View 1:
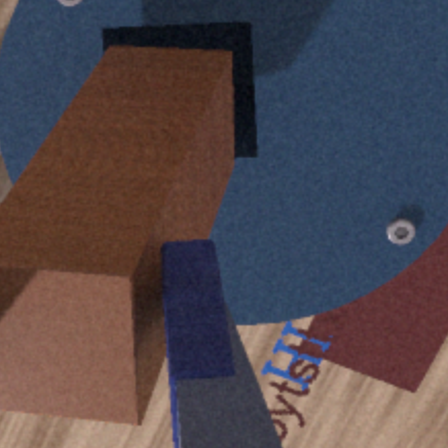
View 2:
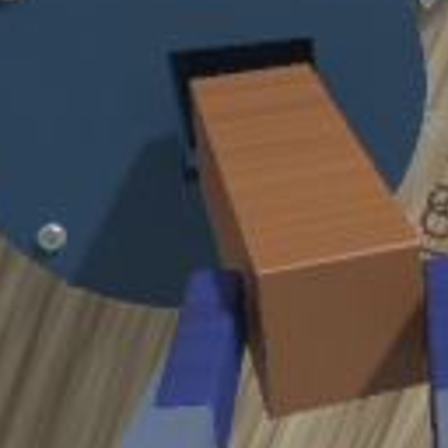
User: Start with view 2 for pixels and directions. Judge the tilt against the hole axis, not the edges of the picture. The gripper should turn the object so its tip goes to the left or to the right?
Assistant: So the tip goes to the right.

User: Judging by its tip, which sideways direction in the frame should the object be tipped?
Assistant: Right

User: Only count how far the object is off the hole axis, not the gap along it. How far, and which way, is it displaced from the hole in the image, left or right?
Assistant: 1.4 mm right

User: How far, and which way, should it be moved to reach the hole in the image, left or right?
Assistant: 1.4 mm left
